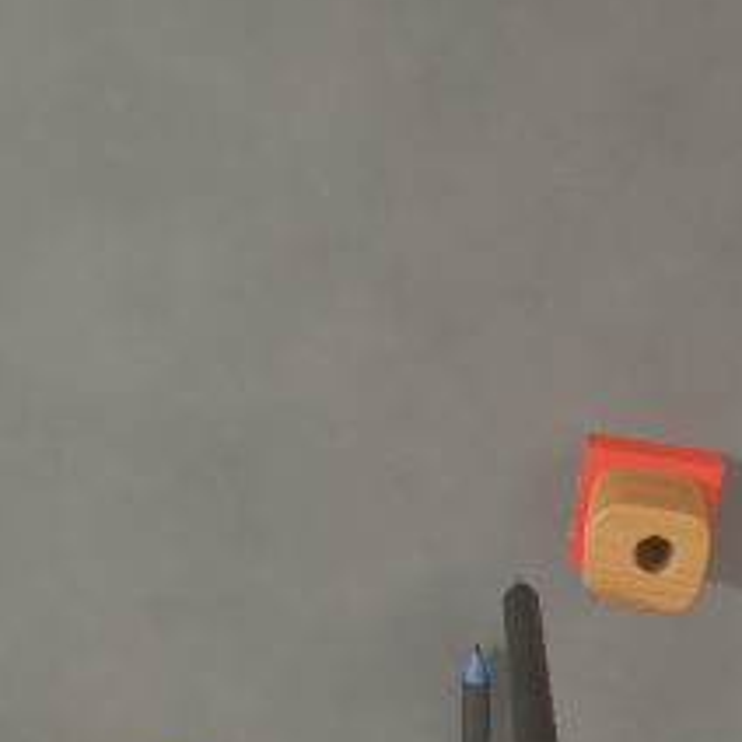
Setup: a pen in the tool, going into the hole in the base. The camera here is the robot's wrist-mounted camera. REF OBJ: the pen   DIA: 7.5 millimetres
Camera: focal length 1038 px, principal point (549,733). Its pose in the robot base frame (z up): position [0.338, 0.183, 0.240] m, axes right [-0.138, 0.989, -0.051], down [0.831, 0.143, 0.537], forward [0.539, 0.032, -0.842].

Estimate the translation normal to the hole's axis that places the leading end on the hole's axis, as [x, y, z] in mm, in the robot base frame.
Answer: [-8.0, 27.6, 0.0]

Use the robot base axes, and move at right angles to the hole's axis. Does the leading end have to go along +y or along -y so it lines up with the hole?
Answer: +y

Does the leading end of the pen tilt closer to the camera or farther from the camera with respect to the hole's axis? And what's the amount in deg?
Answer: 5° closer

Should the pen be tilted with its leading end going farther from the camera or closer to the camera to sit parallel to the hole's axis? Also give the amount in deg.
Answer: 5° farther

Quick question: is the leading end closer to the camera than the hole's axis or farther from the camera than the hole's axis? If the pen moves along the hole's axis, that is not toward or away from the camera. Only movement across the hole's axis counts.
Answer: Farther

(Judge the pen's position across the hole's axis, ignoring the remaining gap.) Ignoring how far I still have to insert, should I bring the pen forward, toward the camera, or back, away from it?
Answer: I should bring it forward.

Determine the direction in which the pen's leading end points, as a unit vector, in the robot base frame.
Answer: [-0.07, -0.13, -0.99]

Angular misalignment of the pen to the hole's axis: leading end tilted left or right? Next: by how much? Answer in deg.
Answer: 7° left

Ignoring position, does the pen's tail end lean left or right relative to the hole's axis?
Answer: Right

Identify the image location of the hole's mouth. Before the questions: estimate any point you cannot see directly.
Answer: (654,556)

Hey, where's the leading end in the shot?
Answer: (518,576)

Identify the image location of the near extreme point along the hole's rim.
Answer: (656,537)

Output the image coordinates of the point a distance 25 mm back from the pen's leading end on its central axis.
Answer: (525,640)

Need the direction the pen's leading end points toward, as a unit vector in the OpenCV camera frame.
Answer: [-0.07, -0.61, 0.79]

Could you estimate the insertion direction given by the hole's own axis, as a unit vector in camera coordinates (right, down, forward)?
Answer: [0.05, -0.54, 0.84]

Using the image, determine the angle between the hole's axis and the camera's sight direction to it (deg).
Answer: 23

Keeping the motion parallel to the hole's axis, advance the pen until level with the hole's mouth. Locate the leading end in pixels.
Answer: (519,571)

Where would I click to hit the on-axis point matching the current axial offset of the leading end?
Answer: (655,561)
